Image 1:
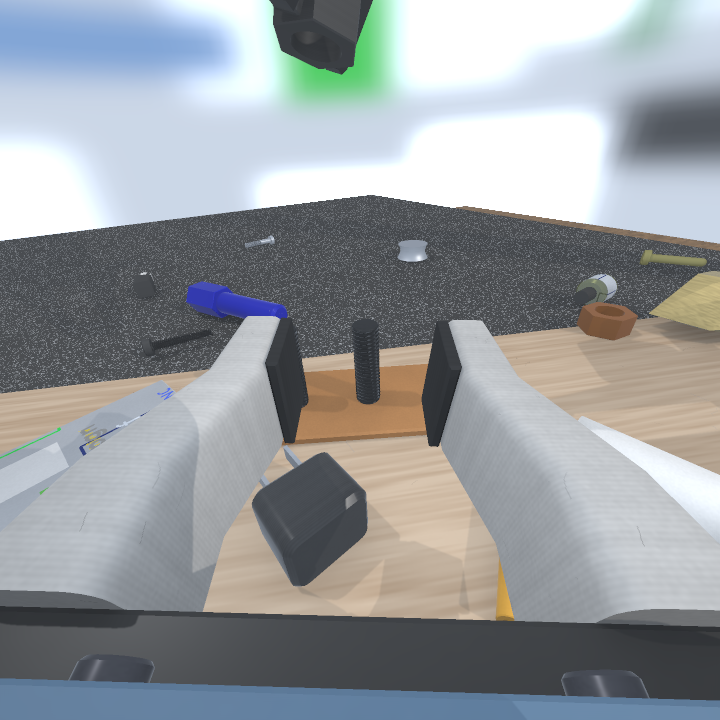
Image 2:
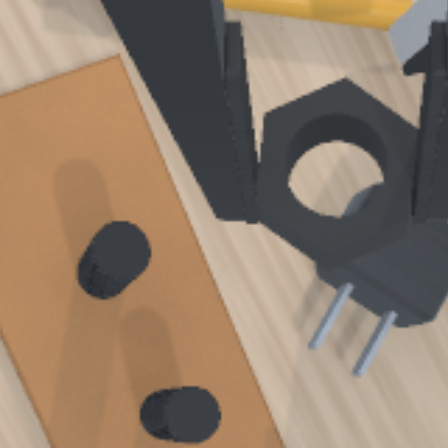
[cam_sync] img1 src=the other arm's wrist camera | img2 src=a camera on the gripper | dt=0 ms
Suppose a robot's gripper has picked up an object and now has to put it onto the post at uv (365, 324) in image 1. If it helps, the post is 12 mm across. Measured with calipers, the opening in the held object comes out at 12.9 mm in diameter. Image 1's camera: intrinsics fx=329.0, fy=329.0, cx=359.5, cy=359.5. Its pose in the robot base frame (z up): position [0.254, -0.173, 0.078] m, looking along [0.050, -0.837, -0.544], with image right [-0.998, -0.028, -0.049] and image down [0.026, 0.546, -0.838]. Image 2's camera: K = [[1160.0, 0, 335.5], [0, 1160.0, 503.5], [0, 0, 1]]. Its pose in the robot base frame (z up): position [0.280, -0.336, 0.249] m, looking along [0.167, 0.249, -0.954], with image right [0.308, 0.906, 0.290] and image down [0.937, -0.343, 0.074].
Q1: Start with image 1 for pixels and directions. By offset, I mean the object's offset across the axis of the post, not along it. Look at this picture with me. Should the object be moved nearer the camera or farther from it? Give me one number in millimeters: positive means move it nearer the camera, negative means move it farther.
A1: -16.0 mm
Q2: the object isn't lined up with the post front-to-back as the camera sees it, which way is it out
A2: forward, toward the camera
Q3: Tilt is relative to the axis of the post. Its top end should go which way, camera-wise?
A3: Toward the camera.
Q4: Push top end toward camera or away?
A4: toward
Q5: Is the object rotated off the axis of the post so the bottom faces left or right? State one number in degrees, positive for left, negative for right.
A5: 12.2
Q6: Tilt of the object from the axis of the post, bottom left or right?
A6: Left
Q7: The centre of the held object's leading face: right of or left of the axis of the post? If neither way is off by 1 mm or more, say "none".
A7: Left
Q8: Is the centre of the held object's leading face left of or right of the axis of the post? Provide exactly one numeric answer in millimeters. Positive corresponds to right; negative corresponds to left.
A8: -9.6
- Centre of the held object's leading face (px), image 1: [316, 47]
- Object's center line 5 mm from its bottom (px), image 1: [318, 22]
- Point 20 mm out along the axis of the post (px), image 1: [363, 279]
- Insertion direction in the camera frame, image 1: [0.05, 0.84, 0.54]
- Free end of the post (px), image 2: [121, 250]
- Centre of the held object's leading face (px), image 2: [336, 189]
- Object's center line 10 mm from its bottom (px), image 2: [336, 165]
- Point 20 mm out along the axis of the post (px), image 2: [134, 235]
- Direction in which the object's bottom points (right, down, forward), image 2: [0.00, 0.03, 1.00]
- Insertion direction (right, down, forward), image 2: [-0.29, -0.07, 0.95]
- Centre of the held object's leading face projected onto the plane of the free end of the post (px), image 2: [214, 267]
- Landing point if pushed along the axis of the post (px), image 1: [342, 344]
